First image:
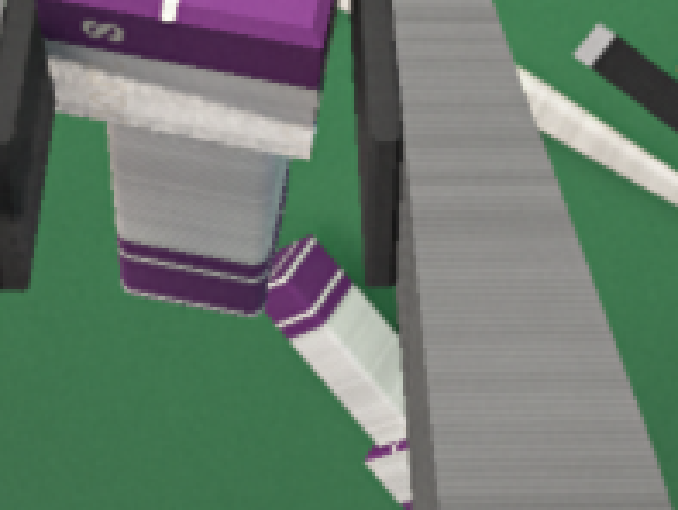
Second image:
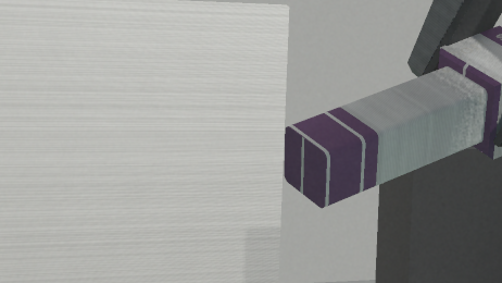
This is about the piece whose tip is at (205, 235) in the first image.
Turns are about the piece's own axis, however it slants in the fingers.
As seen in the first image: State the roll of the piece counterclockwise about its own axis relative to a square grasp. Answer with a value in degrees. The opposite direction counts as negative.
-11.0
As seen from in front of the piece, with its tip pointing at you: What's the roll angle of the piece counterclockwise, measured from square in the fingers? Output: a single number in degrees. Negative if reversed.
11.0
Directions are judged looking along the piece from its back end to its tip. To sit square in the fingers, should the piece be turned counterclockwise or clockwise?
counterclockwise
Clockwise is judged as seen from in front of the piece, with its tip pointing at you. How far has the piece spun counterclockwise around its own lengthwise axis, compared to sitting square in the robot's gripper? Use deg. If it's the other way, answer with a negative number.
11.0
